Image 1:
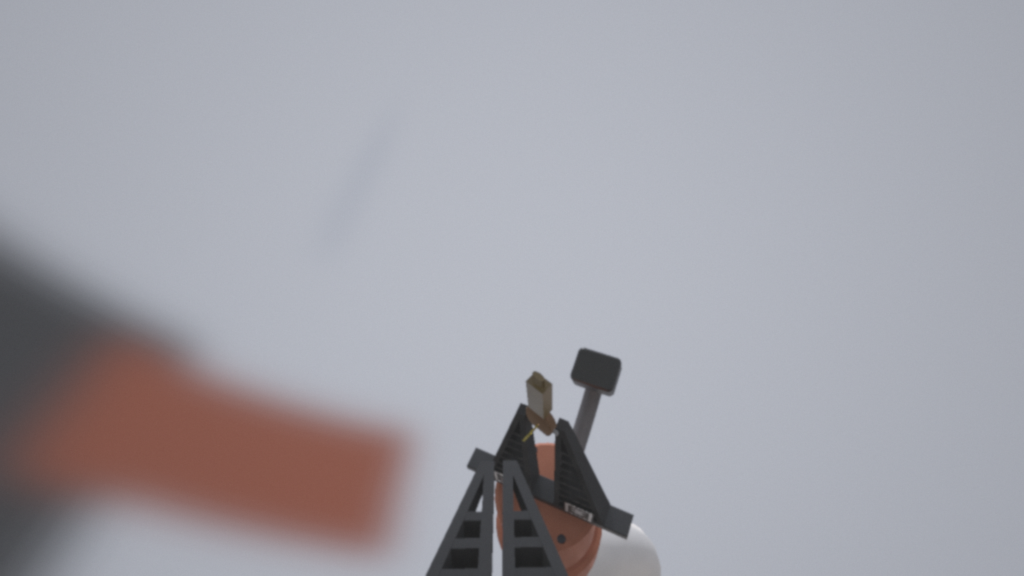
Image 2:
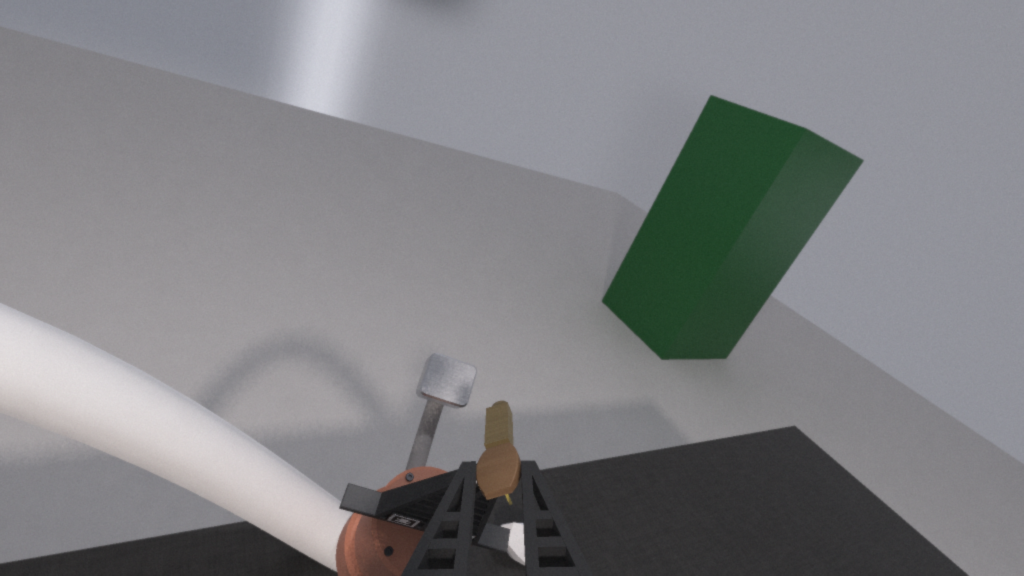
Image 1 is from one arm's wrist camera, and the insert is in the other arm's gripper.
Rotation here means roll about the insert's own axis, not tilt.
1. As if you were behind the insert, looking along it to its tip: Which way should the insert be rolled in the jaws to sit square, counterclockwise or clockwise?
Clockwise

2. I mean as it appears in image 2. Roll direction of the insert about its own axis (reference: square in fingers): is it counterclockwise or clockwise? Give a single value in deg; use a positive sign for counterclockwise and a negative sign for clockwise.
18

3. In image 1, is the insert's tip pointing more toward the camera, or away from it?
Toward

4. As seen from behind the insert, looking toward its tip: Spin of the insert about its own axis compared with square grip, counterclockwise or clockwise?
Counterclockwise
